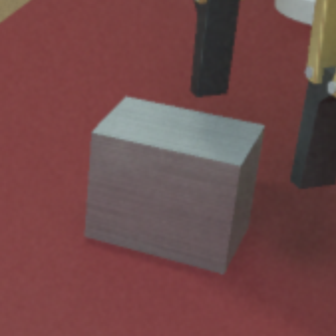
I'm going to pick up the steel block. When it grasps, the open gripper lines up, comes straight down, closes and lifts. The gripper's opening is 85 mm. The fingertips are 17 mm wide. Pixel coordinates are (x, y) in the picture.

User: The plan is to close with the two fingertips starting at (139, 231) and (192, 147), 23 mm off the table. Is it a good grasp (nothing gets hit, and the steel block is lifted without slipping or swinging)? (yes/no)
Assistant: yes
